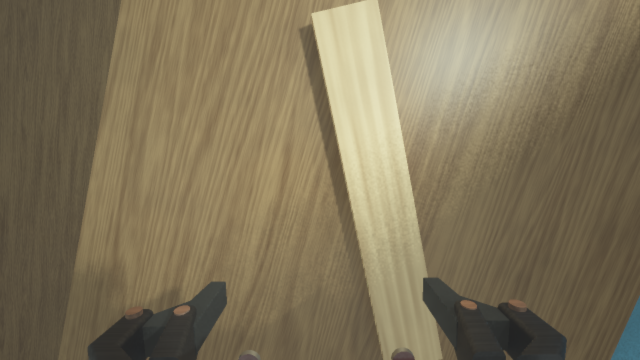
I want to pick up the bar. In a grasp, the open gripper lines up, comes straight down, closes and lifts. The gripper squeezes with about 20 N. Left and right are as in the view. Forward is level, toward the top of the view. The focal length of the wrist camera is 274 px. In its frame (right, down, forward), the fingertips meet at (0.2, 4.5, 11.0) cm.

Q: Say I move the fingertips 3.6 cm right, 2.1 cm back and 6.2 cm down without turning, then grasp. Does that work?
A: Yes.
